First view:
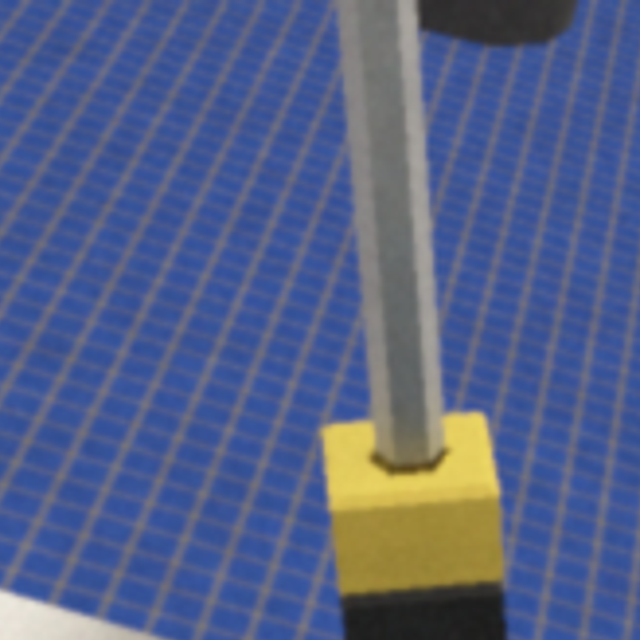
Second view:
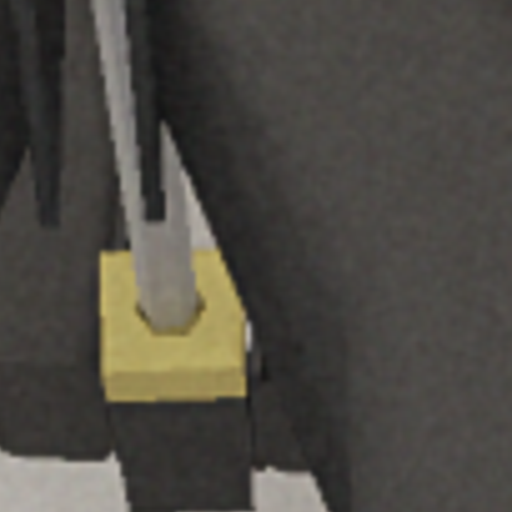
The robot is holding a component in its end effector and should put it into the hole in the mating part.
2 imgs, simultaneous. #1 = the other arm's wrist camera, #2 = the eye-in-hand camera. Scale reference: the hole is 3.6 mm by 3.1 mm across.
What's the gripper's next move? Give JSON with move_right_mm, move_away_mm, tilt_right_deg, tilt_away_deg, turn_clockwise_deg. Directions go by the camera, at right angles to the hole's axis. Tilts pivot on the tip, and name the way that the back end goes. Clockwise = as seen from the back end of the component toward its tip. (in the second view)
{"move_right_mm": 0.1, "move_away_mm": 0.0, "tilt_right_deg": 0, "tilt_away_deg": 0, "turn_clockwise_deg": 0}
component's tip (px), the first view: x=410, y=450
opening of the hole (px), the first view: x=408, y=453
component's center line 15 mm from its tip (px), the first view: x=385, y=117
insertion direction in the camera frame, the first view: [0.01, 0.75, 0.67]
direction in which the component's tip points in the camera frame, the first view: [0.01, 0.75, 0.67]
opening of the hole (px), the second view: x=170, y=306
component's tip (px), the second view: x=169, y=305
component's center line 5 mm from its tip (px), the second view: x=163, y=267
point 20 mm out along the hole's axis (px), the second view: x=149, y=141
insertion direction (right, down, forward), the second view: [0.01, 0.46, 0.89]
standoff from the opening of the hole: 0 mm
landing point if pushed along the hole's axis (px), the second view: x=169, y=306
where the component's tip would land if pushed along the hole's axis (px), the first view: x=410, y=453
